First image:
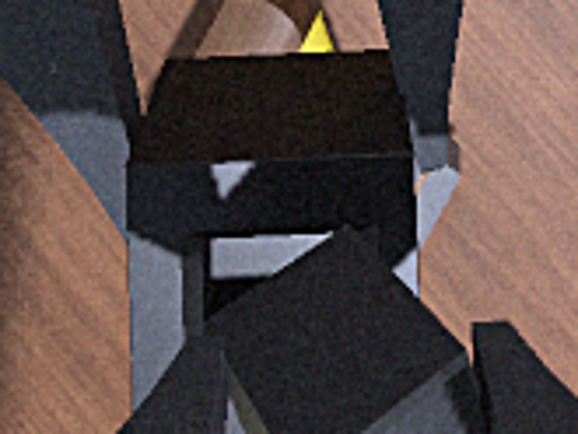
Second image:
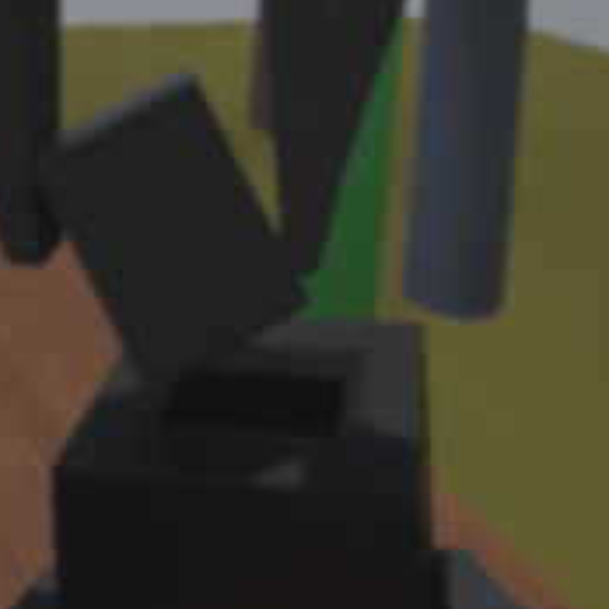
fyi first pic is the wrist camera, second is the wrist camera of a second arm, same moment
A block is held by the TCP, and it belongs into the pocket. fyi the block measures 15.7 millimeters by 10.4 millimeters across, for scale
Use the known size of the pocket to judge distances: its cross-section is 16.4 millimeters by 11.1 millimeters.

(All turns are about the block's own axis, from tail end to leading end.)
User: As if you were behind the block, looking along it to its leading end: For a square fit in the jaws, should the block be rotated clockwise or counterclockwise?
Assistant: Clockwise
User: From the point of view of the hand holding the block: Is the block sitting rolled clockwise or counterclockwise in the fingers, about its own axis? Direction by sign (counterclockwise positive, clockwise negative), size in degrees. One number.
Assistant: 17
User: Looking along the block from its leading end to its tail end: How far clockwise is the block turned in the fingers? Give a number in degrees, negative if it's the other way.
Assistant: 17
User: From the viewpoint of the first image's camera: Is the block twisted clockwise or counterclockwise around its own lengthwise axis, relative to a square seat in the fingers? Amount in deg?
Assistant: 17° counterclockwise
